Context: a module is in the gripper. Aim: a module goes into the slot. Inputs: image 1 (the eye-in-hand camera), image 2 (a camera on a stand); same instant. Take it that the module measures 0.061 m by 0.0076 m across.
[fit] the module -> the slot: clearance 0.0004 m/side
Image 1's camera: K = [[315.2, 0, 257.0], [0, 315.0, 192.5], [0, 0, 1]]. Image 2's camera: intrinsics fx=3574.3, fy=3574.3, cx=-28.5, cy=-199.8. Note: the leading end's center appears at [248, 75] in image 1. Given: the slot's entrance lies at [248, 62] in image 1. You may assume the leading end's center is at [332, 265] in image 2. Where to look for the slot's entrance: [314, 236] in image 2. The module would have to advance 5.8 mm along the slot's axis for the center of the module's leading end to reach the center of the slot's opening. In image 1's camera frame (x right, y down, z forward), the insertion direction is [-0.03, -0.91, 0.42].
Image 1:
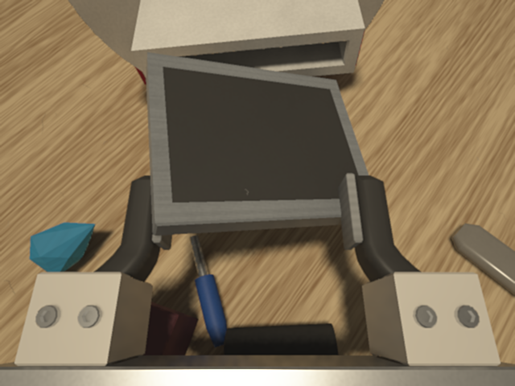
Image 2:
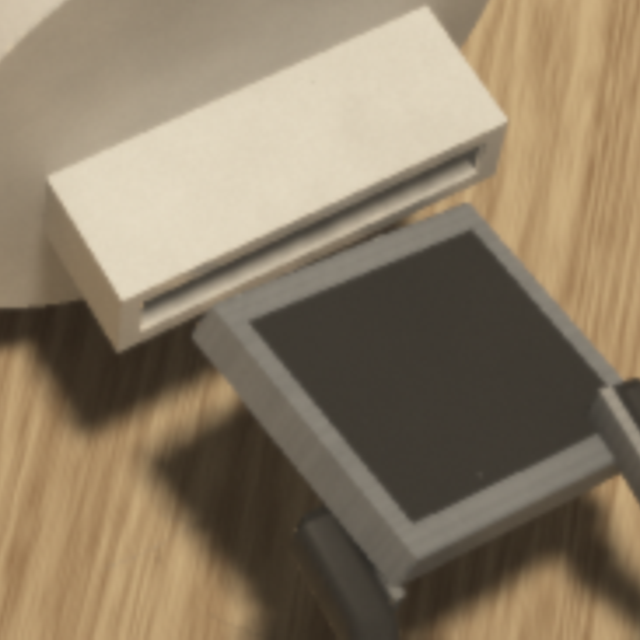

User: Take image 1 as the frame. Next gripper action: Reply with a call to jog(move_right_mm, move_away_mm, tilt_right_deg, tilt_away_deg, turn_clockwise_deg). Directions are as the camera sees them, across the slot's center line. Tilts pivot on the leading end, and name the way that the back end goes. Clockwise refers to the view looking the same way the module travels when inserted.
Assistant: jog(0.1, 0.0, -8, -2, -25)
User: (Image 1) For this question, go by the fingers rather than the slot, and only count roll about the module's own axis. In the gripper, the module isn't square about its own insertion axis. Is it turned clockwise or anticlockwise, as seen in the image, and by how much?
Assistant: clockwise, 20°
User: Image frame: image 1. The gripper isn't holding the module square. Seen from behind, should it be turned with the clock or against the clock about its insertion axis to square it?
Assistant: It should be turned against the clock.
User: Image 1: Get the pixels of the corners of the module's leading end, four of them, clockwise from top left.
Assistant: [148, 52], [333, 79], [323, 93], [147, 70]
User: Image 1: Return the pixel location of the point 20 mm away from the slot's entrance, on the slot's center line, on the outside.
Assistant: [249, 111]
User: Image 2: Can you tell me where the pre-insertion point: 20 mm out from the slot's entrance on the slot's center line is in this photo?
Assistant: [379, 336]
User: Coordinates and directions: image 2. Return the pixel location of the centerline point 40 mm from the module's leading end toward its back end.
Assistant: [495, 459]
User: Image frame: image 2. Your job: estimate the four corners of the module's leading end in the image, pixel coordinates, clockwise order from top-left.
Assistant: [211, 304], [463, 202], [445, 228], [193, 331]
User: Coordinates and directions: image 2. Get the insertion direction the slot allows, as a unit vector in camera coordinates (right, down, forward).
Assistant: [-0.46, -0.72, 0.52]
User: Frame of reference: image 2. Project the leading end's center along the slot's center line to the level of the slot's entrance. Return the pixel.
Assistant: [313, 236]
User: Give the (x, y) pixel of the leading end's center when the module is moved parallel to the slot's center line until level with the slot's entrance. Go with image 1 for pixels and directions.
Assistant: [248, 62]
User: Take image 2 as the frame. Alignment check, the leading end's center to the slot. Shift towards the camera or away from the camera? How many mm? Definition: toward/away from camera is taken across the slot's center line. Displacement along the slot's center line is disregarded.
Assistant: 0.0 mm
